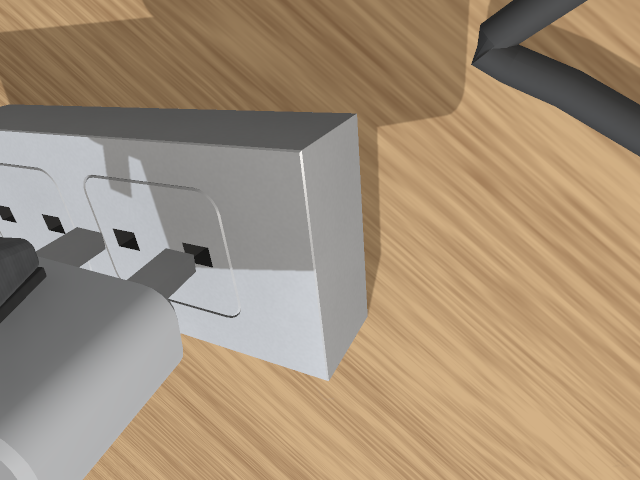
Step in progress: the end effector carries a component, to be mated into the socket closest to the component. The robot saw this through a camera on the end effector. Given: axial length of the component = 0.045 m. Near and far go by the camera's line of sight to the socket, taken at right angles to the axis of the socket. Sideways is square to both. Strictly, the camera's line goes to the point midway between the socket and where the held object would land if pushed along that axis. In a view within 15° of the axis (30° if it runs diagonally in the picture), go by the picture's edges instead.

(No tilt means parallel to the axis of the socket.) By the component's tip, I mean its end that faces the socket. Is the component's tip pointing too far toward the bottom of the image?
No
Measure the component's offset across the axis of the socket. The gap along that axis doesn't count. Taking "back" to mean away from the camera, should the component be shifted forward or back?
back
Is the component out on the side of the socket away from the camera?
No
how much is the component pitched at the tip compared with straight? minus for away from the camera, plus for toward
-7°
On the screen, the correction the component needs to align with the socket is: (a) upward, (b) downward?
(b) downward
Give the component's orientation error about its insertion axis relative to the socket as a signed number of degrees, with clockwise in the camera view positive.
7°
